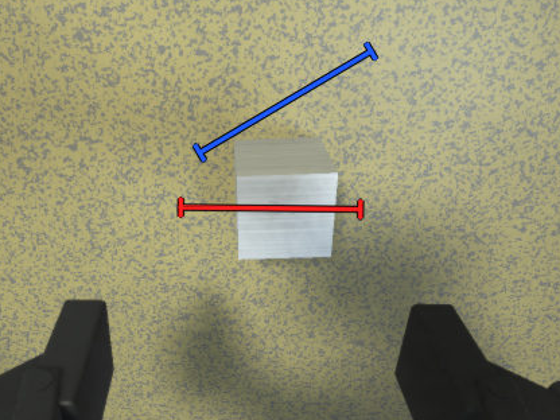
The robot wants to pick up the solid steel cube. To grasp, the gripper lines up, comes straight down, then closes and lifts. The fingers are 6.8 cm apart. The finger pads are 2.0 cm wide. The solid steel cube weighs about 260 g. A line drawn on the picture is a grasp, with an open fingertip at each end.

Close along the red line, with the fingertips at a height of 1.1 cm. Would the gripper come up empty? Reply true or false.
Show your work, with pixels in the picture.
Open fingertips: [180, 207] and [360, 209]
Way in: clear.
The fingers overlap it by 2.1 cm from their tips.
Width at the pads: 3.2 cm
Once gripped, the pads press on it head-on.
Weight: about 260 g
Center of mass: [280, 196], 1.0 cm horizontally from the middle of where it's gripped
The pads can hold that.
Answer: false
